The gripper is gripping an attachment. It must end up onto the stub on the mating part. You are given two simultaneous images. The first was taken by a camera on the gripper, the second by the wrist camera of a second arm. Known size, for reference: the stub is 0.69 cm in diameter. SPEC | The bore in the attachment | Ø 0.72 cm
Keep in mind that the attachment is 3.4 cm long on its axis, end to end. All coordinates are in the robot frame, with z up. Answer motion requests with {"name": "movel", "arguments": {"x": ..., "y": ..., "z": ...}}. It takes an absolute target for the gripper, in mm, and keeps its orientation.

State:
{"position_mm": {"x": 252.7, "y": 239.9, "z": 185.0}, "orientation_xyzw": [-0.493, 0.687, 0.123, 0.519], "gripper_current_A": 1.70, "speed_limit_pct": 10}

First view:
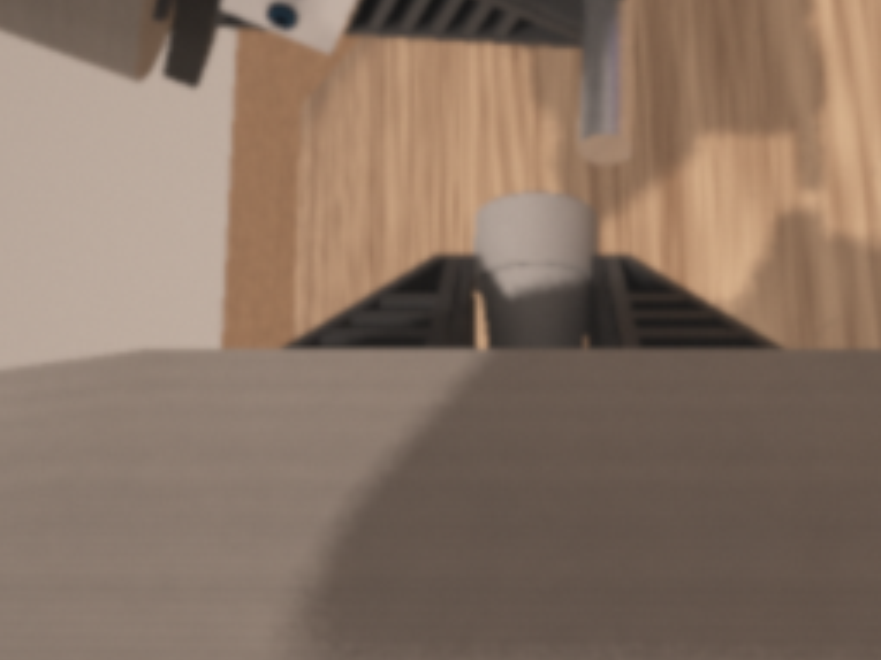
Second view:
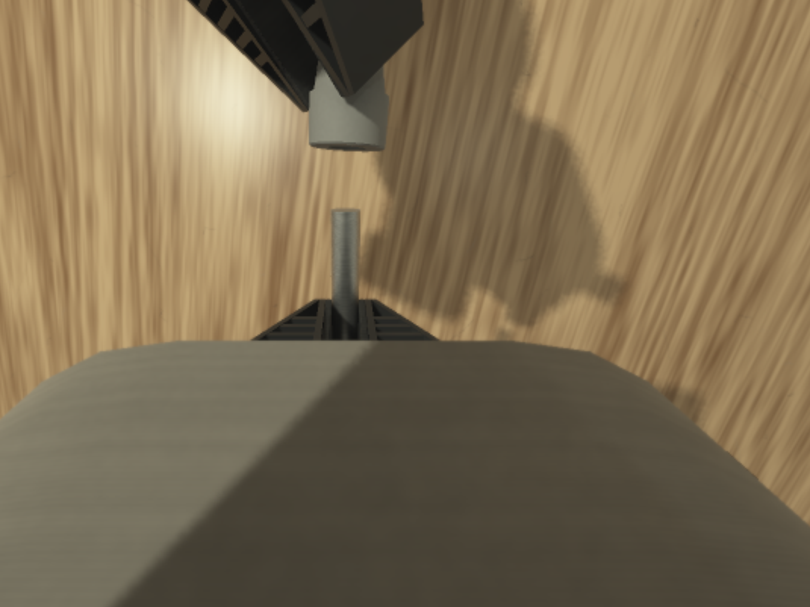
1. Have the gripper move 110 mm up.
{"name": "movel", "arguments": {"x": 252.7, "y": 239.9, "z": 295.0}}
